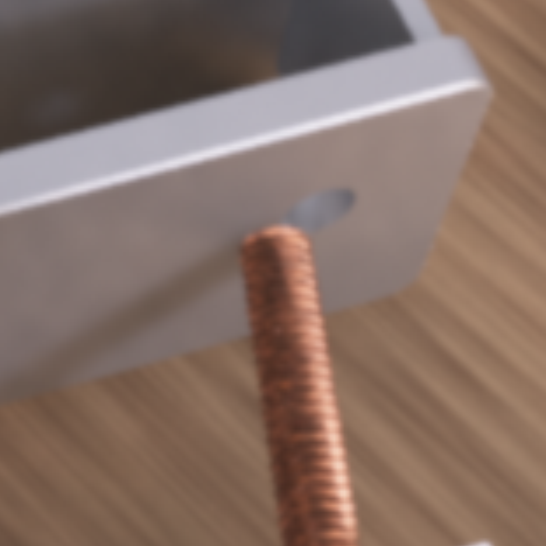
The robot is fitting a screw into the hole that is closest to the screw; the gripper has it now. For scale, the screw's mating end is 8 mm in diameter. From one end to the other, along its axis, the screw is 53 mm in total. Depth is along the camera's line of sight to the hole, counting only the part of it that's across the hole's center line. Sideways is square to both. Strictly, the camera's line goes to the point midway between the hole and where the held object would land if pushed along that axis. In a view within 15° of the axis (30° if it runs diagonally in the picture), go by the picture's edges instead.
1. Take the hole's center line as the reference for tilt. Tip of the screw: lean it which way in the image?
Left
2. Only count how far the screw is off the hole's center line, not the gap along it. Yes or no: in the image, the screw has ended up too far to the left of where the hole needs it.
Yes
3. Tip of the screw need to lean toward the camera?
Yes
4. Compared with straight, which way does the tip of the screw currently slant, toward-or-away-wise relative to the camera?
Away from the camera
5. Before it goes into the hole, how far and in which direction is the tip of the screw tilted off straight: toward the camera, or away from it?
8° away from the camera
